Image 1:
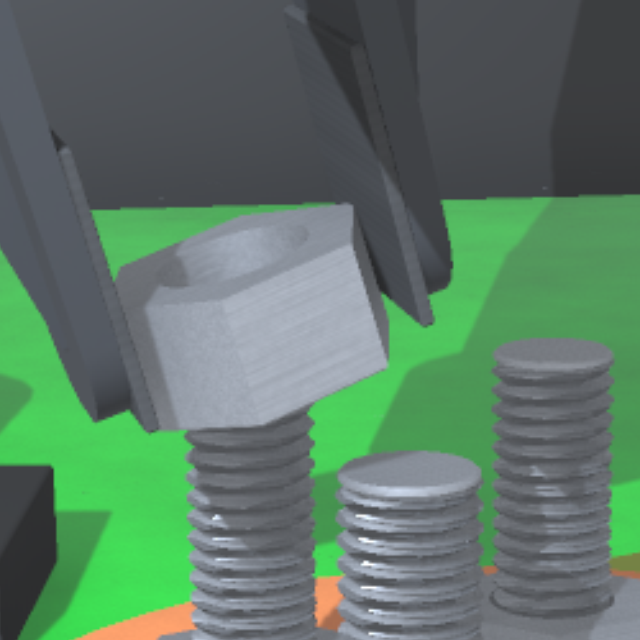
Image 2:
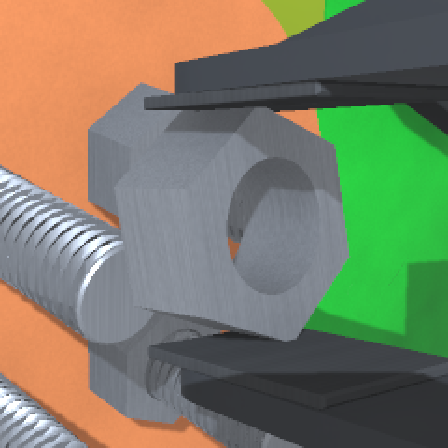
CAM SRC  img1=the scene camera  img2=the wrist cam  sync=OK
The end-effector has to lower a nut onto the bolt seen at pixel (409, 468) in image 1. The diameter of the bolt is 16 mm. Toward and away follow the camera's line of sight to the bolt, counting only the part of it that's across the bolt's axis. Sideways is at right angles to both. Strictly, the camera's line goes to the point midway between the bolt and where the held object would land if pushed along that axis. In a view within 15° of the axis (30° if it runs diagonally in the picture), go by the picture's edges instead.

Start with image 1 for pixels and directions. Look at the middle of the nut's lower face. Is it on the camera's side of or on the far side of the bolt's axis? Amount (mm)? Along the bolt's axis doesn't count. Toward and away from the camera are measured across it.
Camera's side, 3.5 mm

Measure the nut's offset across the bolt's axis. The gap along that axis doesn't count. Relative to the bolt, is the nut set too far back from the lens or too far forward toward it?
Too far forward toward the lens, 3.5 mm.

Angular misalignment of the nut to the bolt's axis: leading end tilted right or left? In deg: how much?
Right, 15 deg

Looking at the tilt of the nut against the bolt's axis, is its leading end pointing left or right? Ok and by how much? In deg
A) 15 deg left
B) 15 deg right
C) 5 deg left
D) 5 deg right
B

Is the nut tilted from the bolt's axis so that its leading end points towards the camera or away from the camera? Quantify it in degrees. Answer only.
Away, 6 deg

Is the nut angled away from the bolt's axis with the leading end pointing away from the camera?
Yes

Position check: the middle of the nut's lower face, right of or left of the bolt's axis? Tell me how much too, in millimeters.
Left, 14.4 mm
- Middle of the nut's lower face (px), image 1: (270,376)
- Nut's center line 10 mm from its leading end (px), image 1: (242,287)
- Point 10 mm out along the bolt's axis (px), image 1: (408,377)
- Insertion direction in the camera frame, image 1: [0.02, 0.97, 0.24]
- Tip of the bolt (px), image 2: (124,295)
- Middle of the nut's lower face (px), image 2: (199,220)
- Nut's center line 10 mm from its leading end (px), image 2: (254,224)
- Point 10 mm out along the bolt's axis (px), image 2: (169,323)
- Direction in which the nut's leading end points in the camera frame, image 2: [-0.71, 0.00, 0.71]
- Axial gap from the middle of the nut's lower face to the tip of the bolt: 11.1 mm
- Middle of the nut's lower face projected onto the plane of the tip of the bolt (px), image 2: (146,195)
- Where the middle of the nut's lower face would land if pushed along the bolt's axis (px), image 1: (272,479)

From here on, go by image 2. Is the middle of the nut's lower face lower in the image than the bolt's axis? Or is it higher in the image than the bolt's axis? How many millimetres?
Higher, 13.6 mm

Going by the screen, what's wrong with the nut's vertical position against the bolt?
It's high
